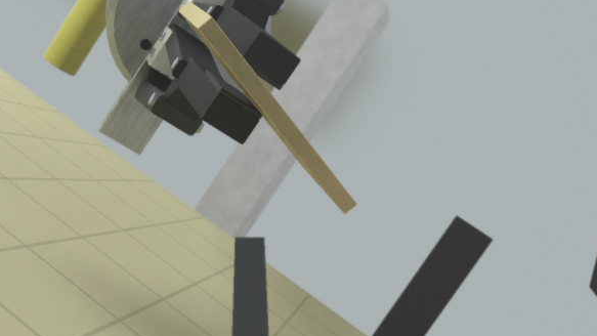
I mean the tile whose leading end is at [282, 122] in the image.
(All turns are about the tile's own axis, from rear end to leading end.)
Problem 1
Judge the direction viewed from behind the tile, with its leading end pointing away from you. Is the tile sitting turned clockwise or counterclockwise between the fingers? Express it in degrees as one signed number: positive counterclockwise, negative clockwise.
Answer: 17.5
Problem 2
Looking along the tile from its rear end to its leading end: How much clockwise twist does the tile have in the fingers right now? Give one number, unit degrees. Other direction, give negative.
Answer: -17.5
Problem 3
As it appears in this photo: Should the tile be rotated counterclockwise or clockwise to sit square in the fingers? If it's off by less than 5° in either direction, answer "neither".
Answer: Counterclockwise
